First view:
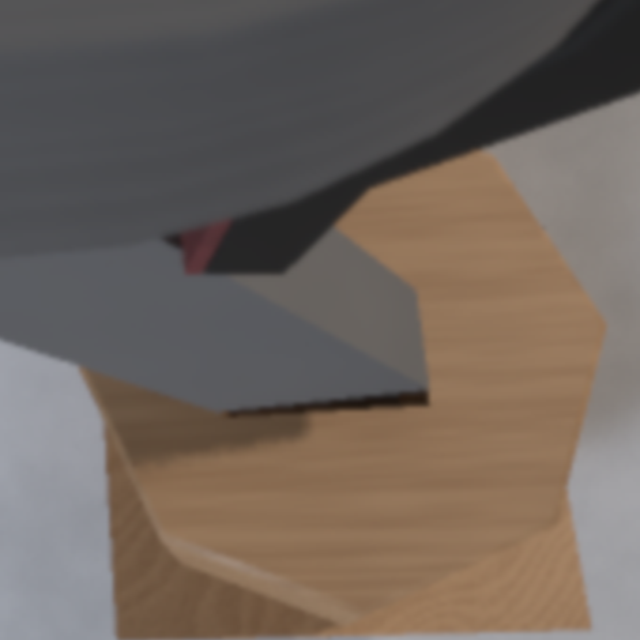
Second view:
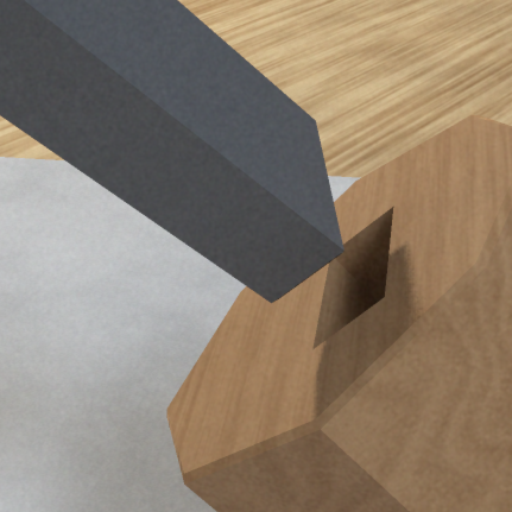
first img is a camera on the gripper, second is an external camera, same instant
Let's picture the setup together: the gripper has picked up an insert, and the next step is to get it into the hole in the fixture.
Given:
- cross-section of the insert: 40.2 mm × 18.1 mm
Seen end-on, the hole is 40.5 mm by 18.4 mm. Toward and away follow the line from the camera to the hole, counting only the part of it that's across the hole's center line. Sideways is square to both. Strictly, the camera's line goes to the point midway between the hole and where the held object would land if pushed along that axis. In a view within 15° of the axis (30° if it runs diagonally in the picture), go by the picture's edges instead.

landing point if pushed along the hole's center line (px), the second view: (359, 273)
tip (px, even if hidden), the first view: (316, 353)
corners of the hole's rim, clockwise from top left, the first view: (211, 327), (417, 313), (430, 406), (219, 417)
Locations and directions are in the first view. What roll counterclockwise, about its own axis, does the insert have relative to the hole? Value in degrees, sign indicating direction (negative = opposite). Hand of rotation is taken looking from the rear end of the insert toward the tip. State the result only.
0
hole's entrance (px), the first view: (318, 366)
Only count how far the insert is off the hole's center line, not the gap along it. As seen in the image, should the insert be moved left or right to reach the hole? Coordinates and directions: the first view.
Right
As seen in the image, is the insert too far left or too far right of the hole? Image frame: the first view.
Too far left
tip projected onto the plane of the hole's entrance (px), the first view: (313, 372)
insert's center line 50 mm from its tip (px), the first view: (216, 303)
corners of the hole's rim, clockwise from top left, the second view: (330, 254), (393, 206), (384, 297), (312, 349)
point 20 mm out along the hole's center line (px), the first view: (321, 344)
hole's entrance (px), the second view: (355, 273)
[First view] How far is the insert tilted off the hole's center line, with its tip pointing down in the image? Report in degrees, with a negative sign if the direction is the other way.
-1
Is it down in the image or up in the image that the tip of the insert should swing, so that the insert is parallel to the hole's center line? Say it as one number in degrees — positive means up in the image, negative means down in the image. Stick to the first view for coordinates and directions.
-1
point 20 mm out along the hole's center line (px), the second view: (287, 204)
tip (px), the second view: (298, 211)
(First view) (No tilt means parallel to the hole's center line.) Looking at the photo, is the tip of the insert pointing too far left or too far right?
It's pointing too far right.
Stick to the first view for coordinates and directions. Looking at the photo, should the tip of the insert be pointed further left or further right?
It should be pointed further left.
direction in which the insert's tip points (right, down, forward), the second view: [0.55, 0.47, 0.69]
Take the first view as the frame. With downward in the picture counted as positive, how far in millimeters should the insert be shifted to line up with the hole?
-1.2 mm
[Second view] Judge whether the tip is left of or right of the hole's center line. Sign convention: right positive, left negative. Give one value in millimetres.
+0.7
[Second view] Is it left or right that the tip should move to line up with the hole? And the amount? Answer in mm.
left, 0.7 mm
